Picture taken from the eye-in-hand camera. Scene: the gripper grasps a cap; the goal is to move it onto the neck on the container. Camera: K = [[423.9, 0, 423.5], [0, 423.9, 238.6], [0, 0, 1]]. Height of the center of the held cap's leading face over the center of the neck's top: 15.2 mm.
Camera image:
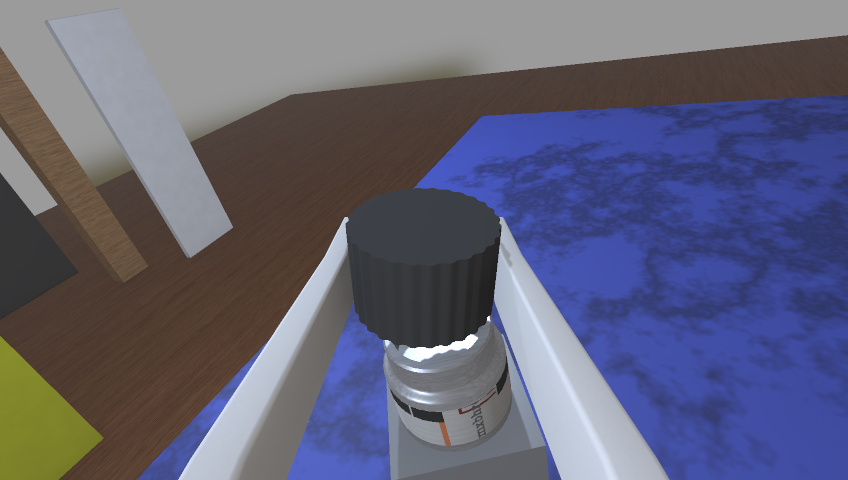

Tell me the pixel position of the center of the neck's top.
(436, 326)
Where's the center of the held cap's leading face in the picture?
(423, 297)
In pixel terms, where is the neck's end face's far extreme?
(427, 293)
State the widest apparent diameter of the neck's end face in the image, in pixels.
107
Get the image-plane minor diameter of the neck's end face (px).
75
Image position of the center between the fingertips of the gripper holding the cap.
(423, 241)
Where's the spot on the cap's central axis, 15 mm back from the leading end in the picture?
(423, 259)
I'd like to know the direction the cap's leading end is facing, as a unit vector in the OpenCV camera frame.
[0.00, 0.85, 0.53]
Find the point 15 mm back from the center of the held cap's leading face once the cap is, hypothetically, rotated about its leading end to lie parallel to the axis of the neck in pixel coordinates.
(413, 260)
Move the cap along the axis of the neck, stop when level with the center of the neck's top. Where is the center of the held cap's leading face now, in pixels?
(432, 330)
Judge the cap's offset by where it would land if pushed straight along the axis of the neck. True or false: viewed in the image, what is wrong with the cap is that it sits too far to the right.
False
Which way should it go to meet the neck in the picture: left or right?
Right
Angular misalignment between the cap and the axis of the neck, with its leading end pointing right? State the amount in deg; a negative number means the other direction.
-11
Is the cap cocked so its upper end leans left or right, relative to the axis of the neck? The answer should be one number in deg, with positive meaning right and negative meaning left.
11
